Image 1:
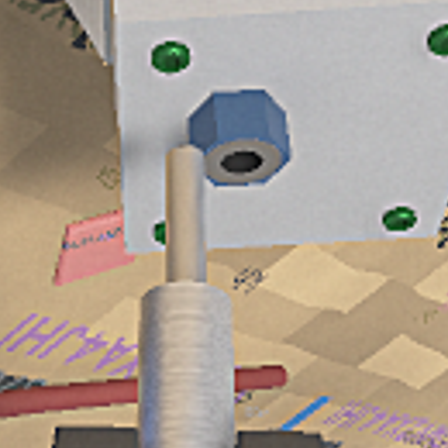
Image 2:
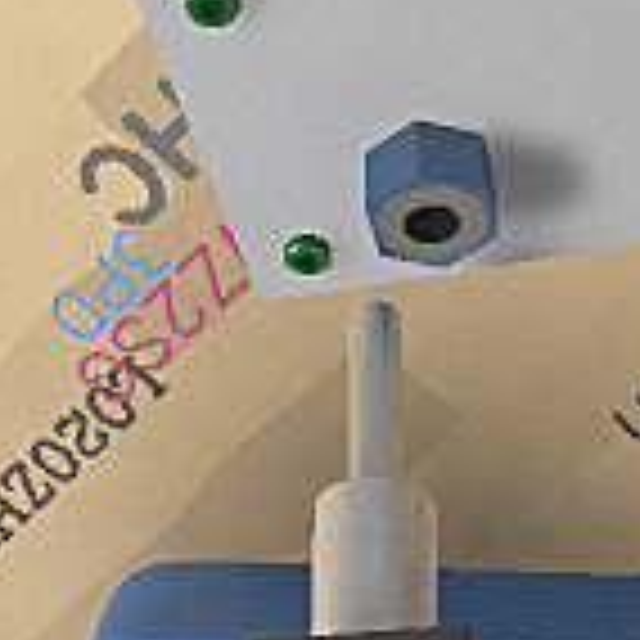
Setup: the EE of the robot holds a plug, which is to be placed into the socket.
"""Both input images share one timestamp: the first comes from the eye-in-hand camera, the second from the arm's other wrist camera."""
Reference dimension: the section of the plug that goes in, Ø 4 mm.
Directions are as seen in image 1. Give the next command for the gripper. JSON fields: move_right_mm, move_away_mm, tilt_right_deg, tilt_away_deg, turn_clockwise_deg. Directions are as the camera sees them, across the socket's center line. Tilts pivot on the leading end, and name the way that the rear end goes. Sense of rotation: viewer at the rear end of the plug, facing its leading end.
{"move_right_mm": 5.7, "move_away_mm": 6.3, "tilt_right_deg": 4, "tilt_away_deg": 2, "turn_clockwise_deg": 0}
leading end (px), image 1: (185, 152)
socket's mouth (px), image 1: (241, 162)
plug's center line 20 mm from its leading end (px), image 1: (185, 323)
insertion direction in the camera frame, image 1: [-0.02, -0.85, 0.53]
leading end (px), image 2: (375, 309)
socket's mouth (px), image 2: (431, 224)
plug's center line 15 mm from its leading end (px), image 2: (375, 472)
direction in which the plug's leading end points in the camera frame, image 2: [0.06, -0.83, 0.55]
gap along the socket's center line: 2.3 mm
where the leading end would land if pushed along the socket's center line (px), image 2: (375, 287)
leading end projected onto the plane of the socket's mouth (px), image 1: (183, 134)
